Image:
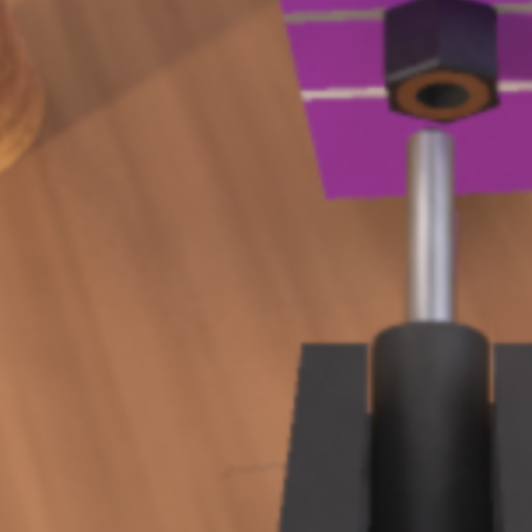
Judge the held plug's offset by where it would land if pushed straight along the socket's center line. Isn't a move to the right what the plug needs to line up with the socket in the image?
Yes
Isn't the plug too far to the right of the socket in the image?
No
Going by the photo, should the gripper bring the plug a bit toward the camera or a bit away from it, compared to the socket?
A bit toward the camera, 1.5 mm.
